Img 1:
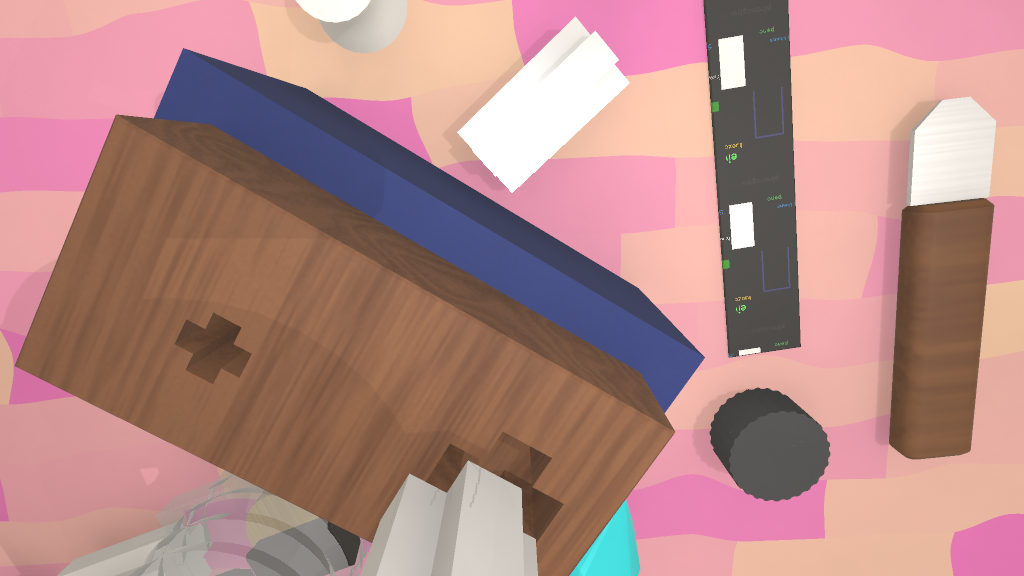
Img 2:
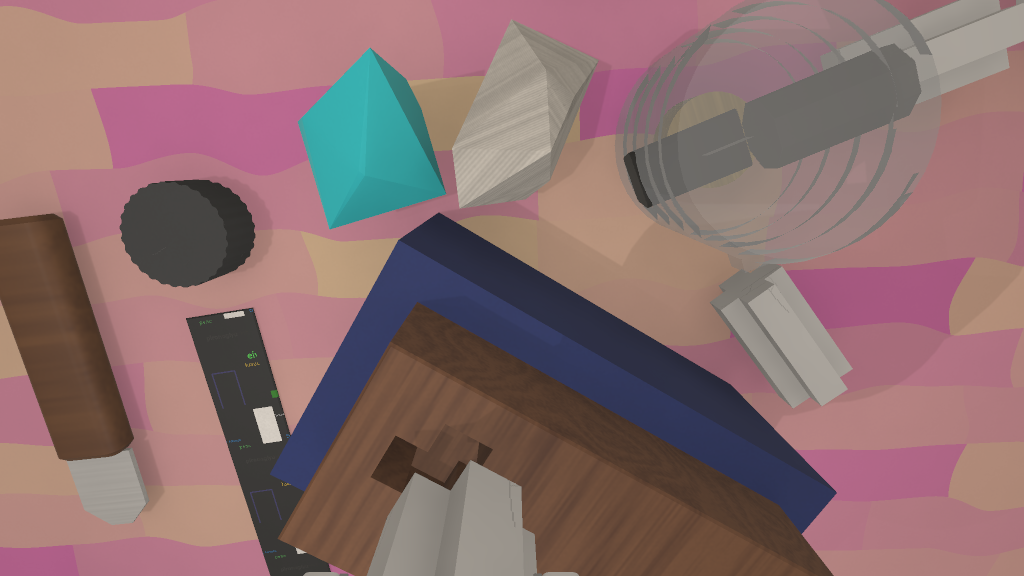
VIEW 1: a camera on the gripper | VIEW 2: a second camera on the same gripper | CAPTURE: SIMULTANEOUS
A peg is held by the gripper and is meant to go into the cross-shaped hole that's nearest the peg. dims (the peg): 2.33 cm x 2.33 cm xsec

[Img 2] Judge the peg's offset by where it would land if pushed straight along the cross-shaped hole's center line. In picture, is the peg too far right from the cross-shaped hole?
Yes
